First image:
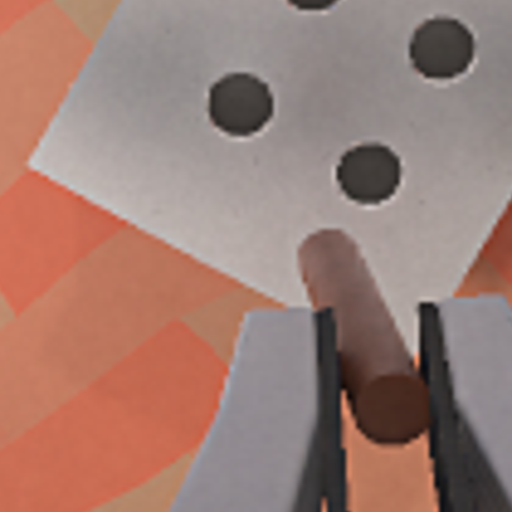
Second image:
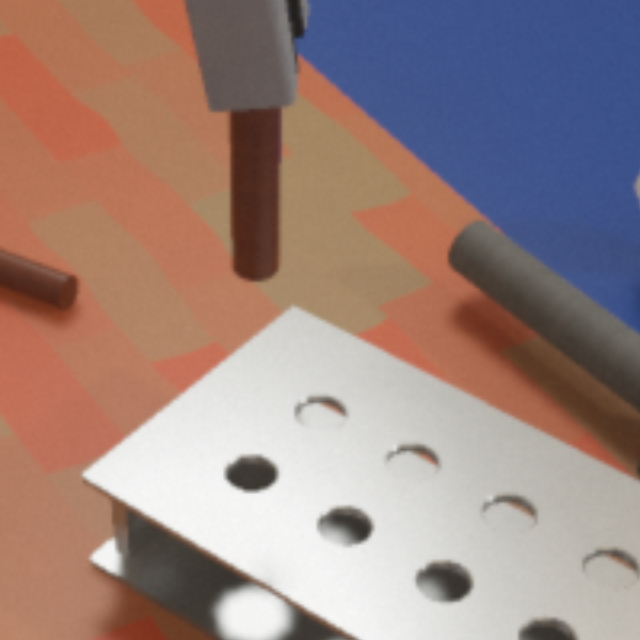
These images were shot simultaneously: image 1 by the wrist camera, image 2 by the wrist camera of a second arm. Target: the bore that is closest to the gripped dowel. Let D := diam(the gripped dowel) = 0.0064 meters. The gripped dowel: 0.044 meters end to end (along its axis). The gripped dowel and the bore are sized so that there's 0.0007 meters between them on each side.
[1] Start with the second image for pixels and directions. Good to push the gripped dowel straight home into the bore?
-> No. Tilt the gripped dowel's rear end 5° farther from the camera, pivoting on its tip. Move the gripped dowel 5.5 mm closer to the camera. Then push it straight in.
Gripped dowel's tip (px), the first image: (328, 258)
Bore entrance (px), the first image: (369, 174)
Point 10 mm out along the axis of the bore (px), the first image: (373, 195)
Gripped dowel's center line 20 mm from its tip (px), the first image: (354, 318)
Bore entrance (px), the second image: (251, 473)
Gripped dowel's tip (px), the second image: (255, 265)
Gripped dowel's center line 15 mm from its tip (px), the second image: (255, 174)
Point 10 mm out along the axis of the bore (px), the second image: (252, 422)
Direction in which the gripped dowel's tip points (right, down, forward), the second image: [-0.03, 0.56, 0.83]
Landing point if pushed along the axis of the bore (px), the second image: (252, 447)
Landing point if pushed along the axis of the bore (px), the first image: (322, 180)
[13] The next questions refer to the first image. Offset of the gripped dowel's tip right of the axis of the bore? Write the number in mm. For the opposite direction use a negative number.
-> -5.5
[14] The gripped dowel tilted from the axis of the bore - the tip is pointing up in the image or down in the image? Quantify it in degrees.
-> 0°
